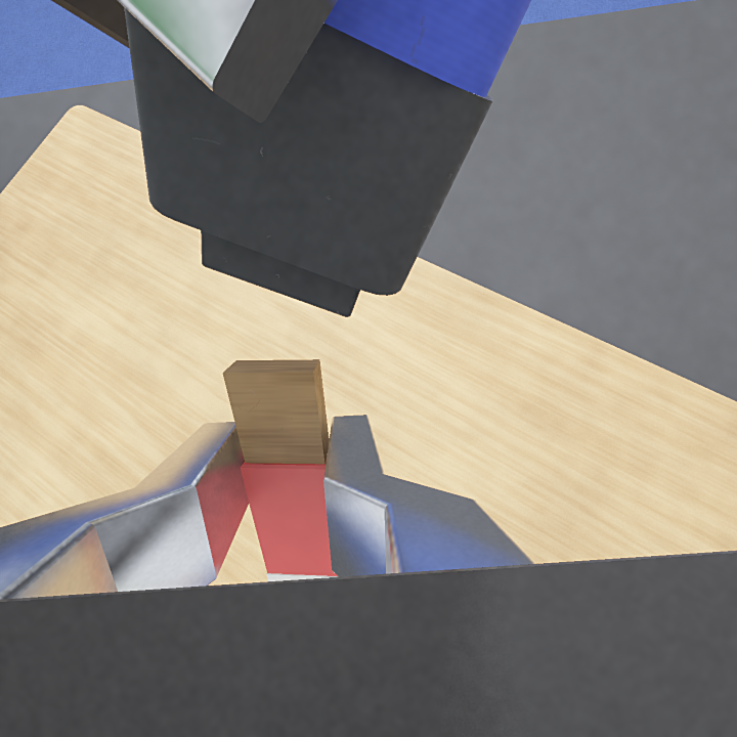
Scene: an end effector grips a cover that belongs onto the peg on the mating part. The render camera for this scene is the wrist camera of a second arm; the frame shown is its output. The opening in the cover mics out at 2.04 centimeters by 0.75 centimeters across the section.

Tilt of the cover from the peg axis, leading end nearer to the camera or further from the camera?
further
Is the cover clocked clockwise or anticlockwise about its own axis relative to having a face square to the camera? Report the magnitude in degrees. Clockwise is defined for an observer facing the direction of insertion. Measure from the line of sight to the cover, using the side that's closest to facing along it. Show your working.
Across its leading end, its midline runs from [217, 247] to [355, 298]
Square to the camera, that would run from [212, 254] to [356, 291]
So it's rolled about 11° clockwise
=> 11° clockwise
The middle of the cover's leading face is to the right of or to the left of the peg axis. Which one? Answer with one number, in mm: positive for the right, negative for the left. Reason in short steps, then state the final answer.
Leading end at [288, 273], peg at [272, 365]
Gap along the axis ≈ 19.2 mm
Pushed straight on, it lands at [301, 365]
Its miss has a component of 28.9 px to the right
Scale that way ≈ 4.78 px/mm
Offset = 28.9 / 4.78 = 6.0 mm
=> 6.0
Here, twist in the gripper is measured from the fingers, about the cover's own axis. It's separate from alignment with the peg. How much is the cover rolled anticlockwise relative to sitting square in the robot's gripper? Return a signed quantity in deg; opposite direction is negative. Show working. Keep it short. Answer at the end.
Across its leading end, its midline runs from [217, 247] to [355, 298]
Square in the fingers, that would run from [220, 245] to [354, 301]
So it's rolled about 4° anticlockwise
=> 4
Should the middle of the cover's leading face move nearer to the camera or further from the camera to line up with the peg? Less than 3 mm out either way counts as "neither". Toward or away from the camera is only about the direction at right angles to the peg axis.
neither
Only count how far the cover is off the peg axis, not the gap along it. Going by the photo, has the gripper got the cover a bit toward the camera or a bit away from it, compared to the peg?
A bit toward the camera, 2.3 mm.
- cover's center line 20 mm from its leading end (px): [310, 161]
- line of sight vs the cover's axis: 56°
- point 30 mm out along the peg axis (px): [244, 212]
